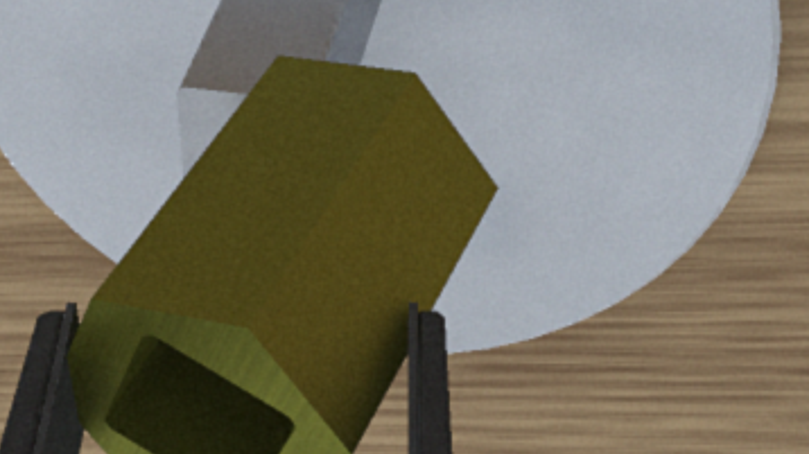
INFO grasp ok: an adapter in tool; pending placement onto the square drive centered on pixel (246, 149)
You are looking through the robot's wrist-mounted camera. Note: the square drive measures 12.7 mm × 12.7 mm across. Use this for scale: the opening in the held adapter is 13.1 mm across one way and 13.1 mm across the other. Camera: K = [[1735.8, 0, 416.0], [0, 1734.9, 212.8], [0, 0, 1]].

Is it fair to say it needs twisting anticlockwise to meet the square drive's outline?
Yes

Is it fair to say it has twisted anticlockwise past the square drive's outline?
No

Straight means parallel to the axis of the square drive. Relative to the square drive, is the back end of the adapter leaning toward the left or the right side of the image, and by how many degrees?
Toward the left side, 11 degrees

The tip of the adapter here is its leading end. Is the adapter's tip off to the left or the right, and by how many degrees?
The right, 11°

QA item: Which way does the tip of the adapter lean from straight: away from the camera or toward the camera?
The tip leans 5° toward the camera.

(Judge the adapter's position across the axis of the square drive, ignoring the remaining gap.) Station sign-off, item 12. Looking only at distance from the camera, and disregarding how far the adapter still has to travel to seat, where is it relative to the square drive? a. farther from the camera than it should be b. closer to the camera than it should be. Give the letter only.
b

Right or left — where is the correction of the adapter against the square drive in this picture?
Left
